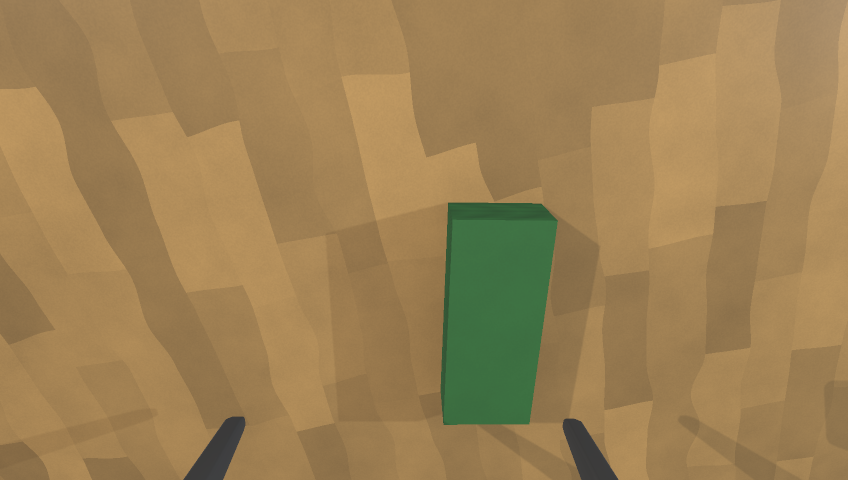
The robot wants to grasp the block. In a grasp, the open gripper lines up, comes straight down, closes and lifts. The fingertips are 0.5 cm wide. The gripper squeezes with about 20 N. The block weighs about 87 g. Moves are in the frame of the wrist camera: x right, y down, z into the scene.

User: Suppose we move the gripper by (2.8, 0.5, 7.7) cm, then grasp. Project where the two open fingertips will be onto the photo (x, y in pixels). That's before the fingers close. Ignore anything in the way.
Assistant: (366, 365) and (568, 367)

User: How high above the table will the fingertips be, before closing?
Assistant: 0.5 cm

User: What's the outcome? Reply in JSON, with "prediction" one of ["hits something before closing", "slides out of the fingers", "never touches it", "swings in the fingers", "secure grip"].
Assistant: {"prediction": "secure grip"}
